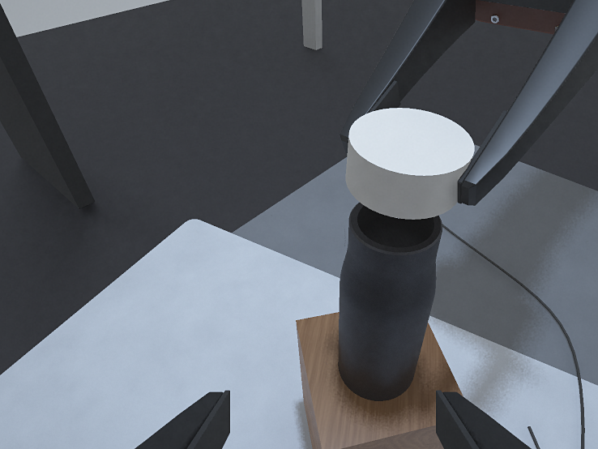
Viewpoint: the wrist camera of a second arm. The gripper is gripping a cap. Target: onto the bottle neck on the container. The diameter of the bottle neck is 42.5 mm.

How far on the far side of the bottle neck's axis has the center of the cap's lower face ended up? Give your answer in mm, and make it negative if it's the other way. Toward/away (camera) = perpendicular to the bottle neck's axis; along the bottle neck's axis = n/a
1
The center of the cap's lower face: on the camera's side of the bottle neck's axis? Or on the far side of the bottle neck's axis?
Far side
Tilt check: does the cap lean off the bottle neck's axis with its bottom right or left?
Left
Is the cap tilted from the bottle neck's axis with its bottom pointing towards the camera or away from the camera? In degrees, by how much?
Away, 0.6°
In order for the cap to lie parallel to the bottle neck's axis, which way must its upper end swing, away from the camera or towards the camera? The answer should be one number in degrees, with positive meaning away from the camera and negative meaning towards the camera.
0.6
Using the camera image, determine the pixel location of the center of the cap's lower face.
x=402, y=181
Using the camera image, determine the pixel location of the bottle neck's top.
x=395, y=220
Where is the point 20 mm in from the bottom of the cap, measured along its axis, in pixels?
x=410, y=140
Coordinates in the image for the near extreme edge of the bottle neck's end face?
x=391, y=251
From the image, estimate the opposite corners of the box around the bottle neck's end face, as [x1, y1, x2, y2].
[351, 193, 440, 252]
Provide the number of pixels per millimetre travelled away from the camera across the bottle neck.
1.4
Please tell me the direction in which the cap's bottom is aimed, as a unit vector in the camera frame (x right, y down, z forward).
[-0.04, 0.73, 0.69]
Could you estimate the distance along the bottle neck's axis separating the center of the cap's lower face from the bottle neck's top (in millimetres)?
21 mm
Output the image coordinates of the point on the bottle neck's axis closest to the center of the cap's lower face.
x=400, y=182
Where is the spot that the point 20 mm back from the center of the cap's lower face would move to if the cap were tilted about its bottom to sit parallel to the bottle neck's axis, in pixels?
x=408, y=139
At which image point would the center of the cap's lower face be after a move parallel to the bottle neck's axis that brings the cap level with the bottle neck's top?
x=397, y=218
